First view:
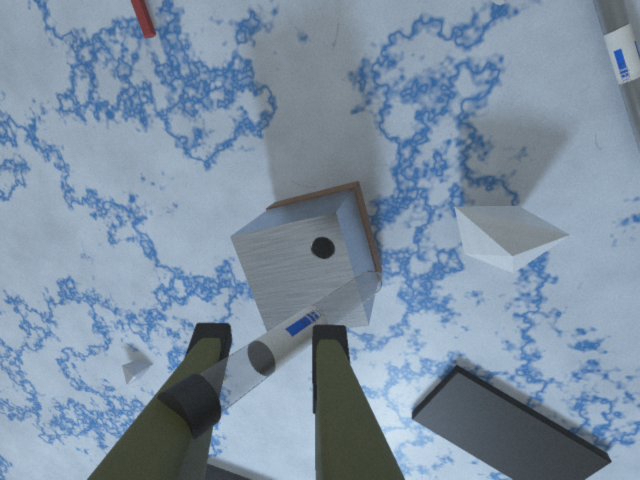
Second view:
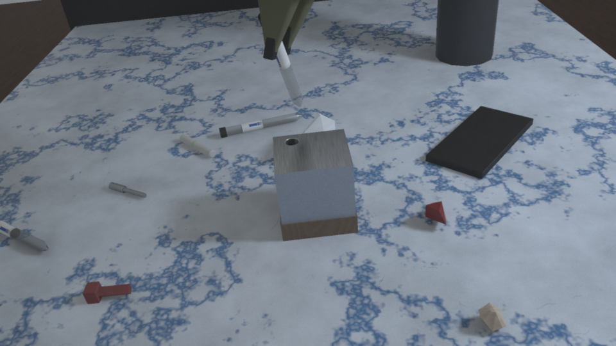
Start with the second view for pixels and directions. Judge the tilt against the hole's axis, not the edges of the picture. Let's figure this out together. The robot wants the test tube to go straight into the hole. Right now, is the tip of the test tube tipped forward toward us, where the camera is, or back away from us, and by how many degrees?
Back away from us, 17.6 degrees.

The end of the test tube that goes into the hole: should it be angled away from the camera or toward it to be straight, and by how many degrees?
Toward the camera, 17.6°

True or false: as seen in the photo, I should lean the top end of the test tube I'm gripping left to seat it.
False

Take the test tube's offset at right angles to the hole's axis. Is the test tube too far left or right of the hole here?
right

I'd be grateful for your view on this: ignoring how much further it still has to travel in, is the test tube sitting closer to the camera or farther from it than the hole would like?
farther

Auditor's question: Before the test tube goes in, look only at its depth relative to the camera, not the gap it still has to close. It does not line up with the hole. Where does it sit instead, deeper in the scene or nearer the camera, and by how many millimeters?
Deeper in the scene, 28 mm

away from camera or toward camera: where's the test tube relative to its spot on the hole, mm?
away from camera, 28 mm
